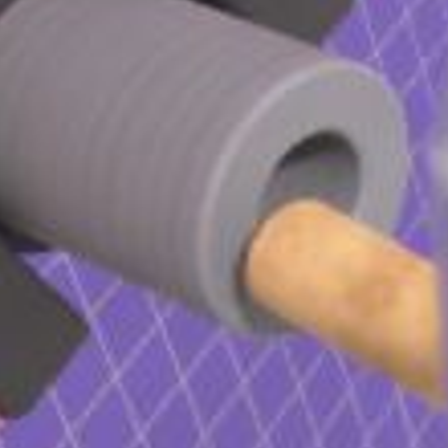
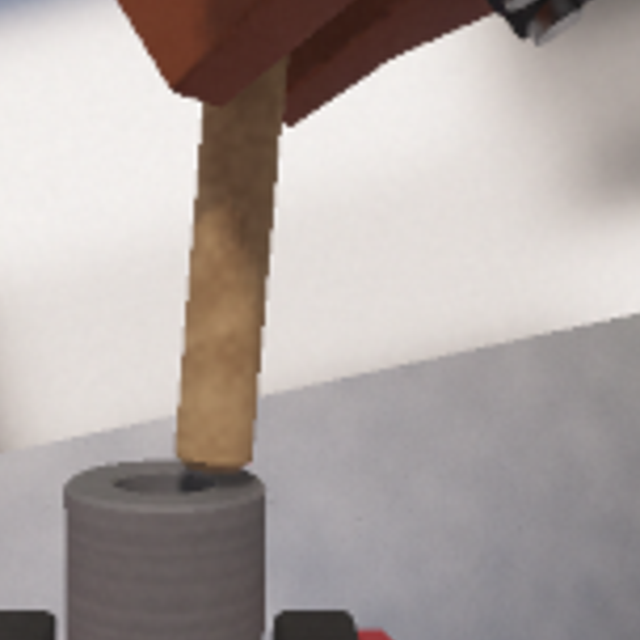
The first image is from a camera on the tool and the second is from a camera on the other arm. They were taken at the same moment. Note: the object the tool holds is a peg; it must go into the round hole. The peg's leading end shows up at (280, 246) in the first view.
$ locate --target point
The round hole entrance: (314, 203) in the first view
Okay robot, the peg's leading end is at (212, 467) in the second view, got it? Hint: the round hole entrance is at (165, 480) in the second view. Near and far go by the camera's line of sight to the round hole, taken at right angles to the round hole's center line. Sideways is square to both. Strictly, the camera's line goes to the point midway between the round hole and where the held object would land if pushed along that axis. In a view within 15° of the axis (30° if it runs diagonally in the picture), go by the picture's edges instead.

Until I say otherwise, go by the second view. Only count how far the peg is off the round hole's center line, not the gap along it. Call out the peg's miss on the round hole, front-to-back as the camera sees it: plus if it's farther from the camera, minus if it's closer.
-1.6 mm
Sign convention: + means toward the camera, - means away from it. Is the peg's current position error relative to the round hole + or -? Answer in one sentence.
The error is +.
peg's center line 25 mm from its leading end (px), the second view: (241, 121)
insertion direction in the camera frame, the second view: [0.00, 0.99, 0.14]
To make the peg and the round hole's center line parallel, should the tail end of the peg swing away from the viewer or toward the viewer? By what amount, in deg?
toward, 2 deg
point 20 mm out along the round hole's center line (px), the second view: (165, 212)
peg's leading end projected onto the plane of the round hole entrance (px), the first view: (260, 237)
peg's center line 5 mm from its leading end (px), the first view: (348, 285)
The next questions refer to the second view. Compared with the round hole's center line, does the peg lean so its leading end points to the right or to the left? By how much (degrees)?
left, 4 deg
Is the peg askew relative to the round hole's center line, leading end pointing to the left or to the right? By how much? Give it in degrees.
left, 4 deg
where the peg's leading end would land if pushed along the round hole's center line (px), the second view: (212, 486)
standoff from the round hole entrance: 1.4 mm
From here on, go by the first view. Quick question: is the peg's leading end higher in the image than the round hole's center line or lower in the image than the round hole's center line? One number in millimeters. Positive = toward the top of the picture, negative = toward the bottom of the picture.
-2.7
